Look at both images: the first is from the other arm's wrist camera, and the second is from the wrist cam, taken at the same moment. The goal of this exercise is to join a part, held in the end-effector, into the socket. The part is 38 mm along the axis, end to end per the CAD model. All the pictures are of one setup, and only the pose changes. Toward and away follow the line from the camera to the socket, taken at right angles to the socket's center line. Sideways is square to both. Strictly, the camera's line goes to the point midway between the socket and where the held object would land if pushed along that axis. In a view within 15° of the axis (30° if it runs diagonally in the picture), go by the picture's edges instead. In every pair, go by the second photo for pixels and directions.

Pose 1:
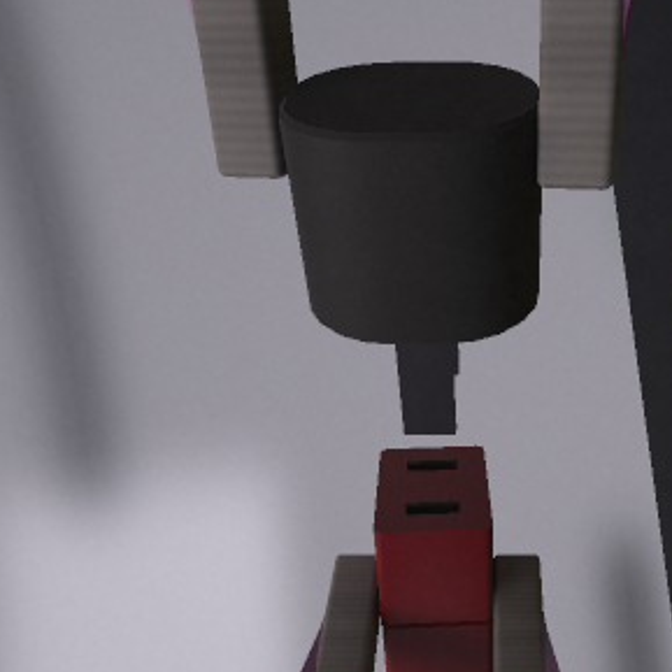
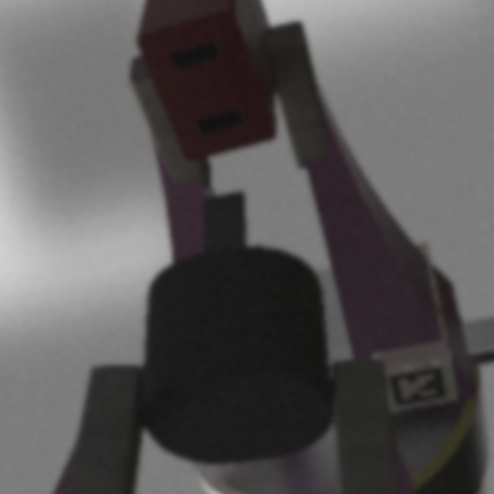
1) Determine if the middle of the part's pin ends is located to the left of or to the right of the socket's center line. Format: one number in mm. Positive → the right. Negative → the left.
5.8
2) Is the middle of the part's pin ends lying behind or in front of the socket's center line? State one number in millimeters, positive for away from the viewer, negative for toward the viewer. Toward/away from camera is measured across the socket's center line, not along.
12.2
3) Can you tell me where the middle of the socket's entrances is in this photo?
(208,89)
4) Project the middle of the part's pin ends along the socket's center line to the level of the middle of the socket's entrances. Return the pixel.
(238,155)
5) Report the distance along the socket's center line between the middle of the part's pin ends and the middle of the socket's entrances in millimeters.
20.4 mm

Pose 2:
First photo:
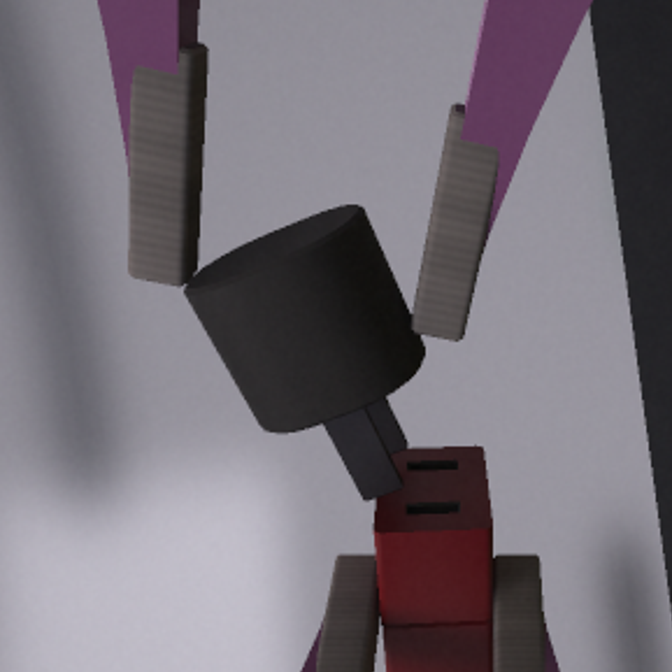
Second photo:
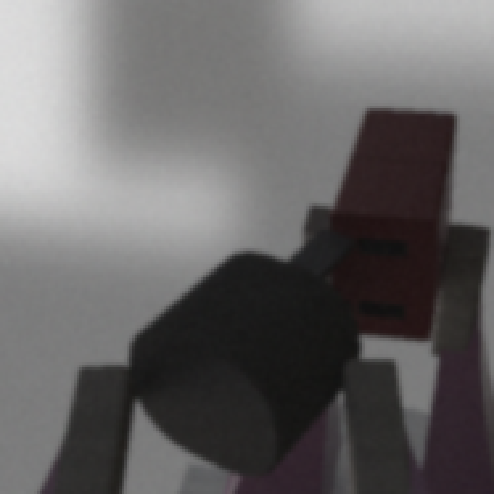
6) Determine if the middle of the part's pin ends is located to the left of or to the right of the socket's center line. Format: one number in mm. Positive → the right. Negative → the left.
-7.1
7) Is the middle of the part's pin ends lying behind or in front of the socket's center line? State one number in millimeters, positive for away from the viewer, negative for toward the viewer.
-0.9
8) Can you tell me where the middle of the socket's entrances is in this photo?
(382,279)
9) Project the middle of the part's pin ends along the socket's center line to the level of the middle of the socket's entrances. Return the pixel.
(341,264)
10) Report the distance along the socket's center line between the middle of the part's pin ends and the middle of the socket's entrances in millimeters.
1.2 mm

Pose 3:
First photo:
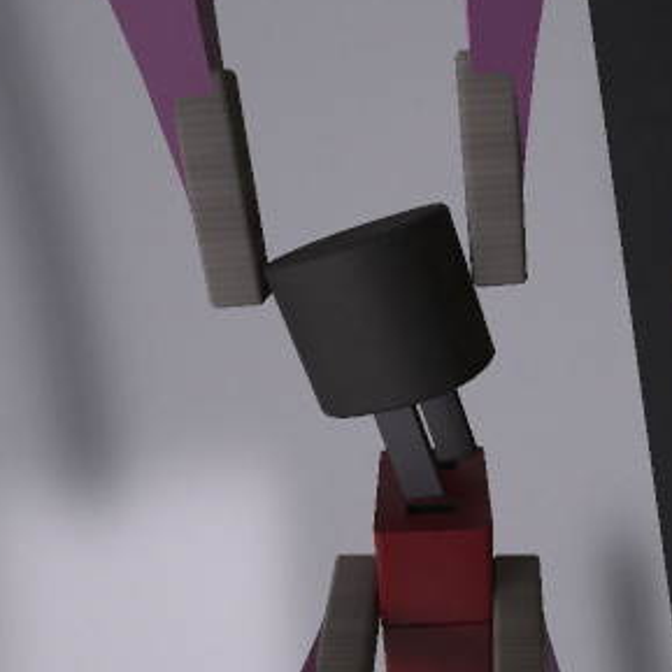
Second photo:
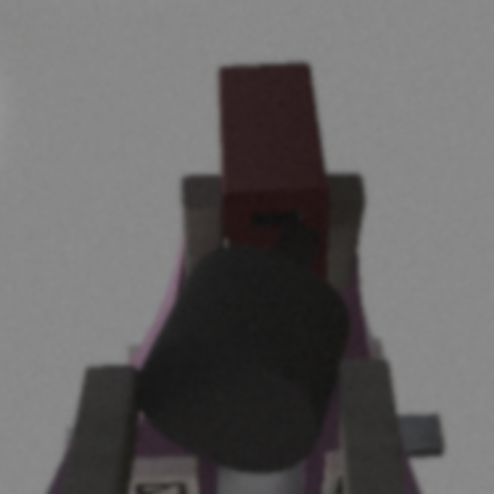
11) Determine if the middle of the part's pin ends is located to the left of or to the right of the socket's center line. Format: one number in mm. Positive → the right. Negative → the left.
1.8
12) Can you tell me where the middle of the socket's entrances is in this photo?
(277,247)
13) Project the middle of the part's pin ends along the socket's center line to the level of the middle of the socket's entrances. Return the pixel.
(288,246)
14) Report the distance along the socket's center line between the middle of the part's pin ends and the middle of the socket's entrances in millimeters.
1.6 mm

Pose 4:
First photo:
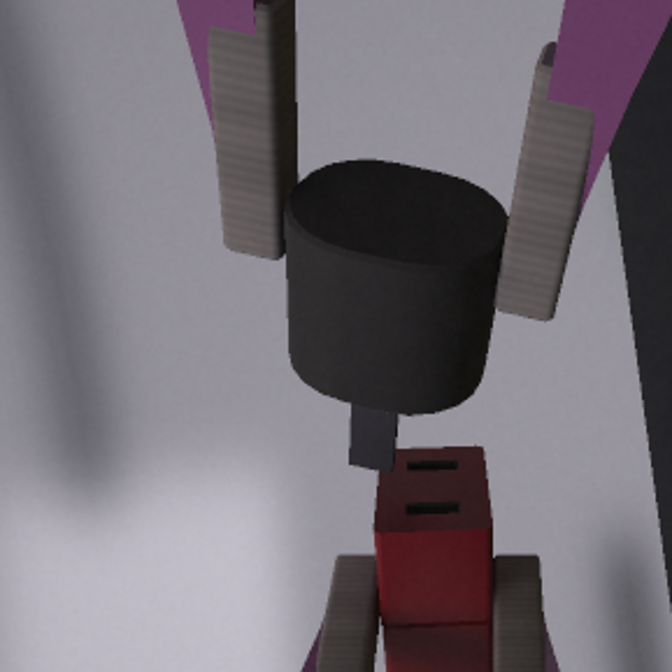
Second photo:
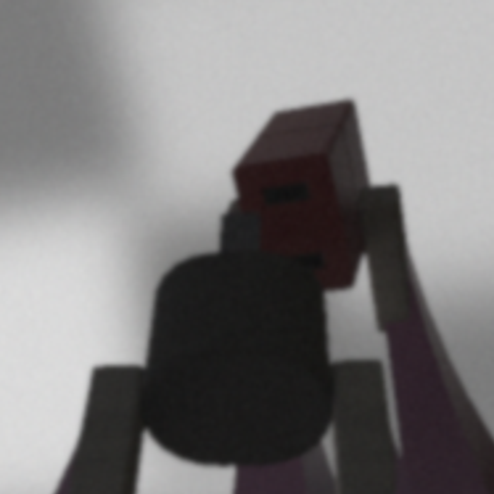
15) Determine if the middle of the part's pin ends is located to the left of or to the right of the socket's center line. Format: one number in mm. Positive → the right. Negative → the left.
-6.1
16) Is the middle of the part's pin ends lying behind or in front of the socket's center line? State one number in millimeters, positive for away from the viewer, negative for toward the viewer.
3.7
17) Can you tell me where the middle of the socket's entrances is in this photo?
(294,228)
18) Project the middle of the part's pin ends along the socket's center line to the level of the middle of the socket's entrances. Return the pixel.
(253,229)
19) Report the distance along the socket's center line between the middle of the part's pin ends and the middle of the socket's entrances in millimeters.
8.0 mm

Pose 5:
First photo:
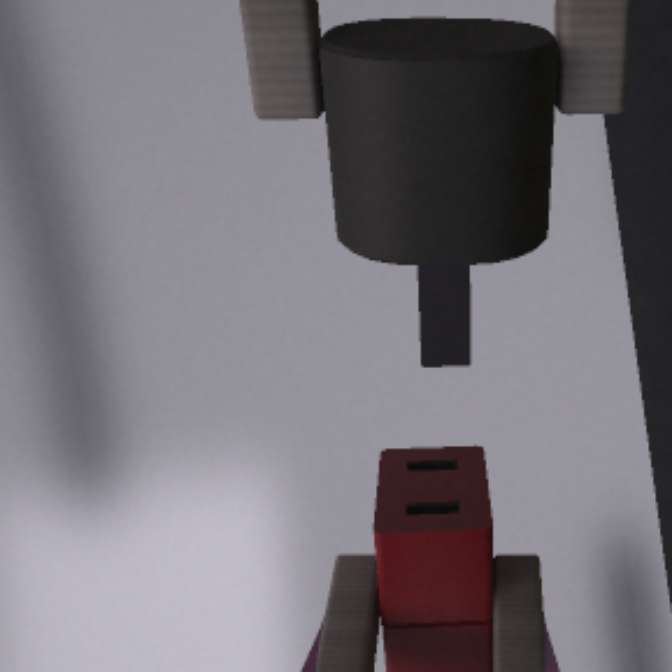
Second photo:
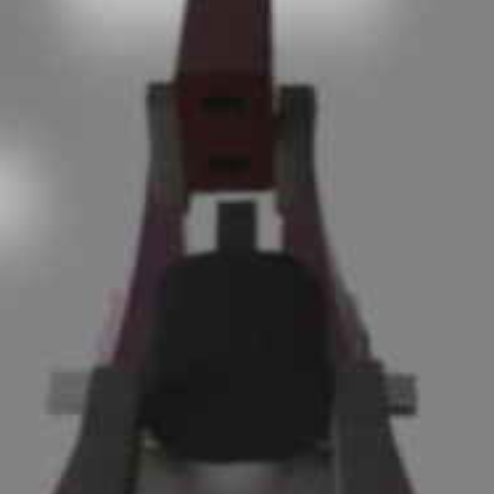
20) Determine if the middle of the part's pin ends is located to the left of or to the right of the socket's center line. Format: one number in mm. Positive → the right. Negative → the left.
3.0
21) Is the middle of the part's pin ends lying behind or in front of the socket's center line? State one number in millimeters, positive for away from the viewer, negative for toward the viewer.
3.1
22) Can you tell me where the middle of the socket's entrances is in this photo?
(226,135)
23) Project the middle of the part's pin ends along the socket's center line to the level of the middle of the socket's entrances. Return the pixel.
(242,150)
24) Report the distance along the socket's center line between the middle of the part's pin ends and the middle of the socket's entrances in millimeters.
24.5 mm

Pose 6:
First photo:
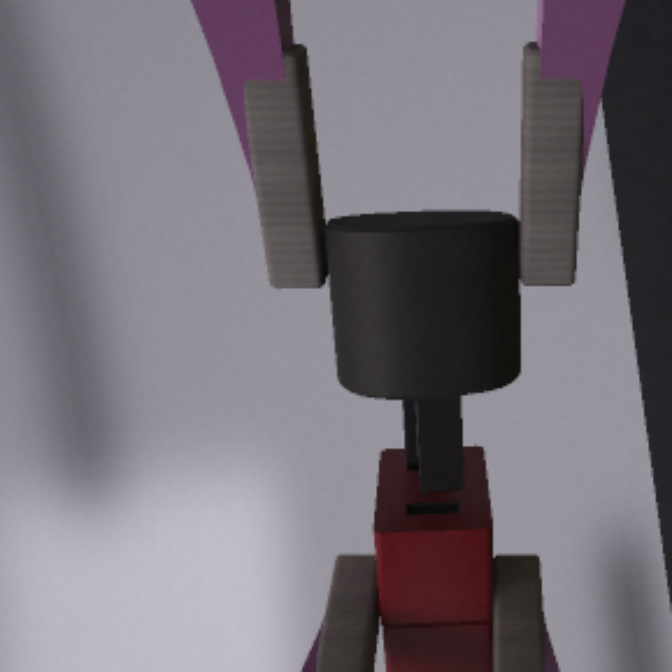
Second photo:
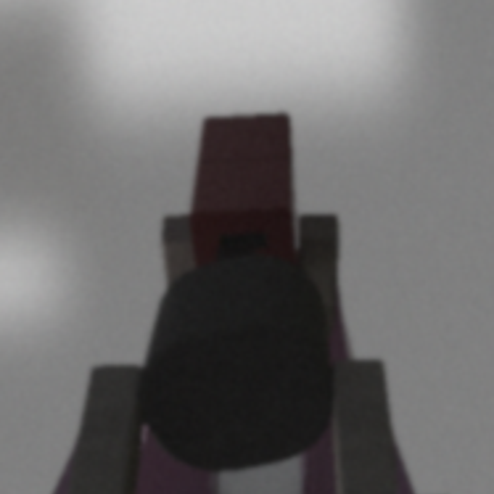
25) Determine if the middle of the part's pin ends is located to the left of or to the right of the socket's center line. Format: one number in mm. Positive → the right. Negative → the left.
0.2
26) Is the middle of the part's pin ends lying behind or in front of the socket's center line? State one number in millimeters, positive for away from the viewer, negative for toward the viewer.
0.0
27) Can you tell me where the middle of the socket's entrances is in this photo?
(246,272)
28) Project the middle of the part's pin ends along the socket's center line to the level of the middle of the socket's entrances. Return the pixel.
(247,272)
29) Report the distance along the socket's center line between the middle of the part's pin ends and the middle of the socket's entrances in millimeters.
1.8 mm
